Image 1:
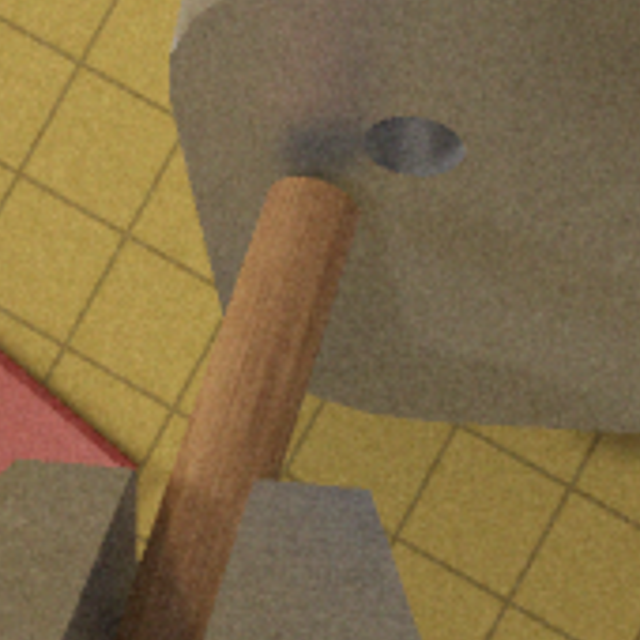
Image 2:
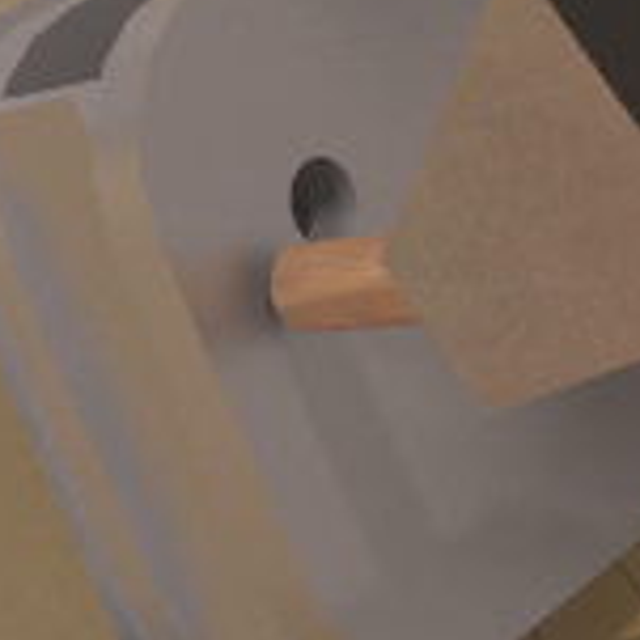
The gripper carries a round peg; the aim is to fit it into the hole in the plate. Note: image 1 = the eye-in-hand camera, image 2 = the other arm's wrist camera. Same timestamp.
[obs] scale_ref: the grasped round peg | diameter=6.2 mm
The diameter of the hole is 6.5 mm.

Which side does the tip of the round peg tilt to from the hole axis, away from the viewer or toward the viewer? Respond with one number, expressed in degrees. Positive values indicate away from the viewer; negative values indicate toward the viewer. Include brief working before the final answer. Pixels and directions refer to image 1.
If it were straight, the round peg would be seen about 57° from end-on
It's seen about 58° from end-on
Its rear end leans 58 - 57 = 1° away from the viewer, so its tip points toward the viewer
Answer: -1
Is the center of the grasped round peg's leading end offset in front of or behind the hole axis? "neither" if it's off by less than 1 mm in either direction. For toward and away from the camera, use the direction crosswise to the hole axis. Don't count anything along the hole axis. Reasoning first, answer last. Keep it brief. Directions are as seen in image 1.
Image 1: tip at [314, 205], hole at [413, 146]
Image 2: tip at [308, 287], hole at [324, 203]
Let g be the gap along the axis, d the offset away from image 1's camera, and s the offset to the right in image 1
s ≈ -5.7 mm
In image 1 it looks 4.5 mm out along the axis: 0.82 g + 0.57 d + 0.01 s = 4.5
In image 2 it looks 5.4 mm across the axis (down is positive): 0.99 d - 0.12 s = 5.4
Solving: g = 2.2 mm, d = 4.8 mm
Answer: behind
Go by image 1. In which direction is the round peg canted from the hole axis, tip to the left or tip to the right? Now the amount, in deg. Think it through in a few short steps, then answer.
Tip at [314, 205]
20 mm back along its center line: [223, 481]
If it were straight, that would be at [269, 488]
The difference has a component of 47.5 px to the left
At about 17.05 px/mm, that's 47.5 / 17.05 = 2.8 mm
Its rear end leans asin(2.8 / 20) = 8° that way, so its tip points to the right
Answer: right, 8°
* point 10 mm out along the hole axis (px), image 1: [396, 281]
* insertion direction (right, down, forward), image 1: [0.09, -0.78, 0.62]
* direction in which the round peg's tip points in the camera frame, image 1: [0.23, -0.77, 0.60]
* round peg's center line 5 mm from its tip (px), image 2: [352, 283]
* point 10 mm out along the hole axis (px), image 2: [425, 185]
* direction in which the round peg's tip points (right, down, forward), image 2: [-0.65, 0.04, 0.76]
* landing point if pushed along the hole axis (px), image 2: [285, 290]
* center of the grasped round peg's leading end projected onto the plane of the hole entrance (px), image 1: [319, 176]
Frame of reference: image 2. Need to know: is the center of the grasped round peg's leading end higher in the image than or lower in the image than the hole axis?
lower
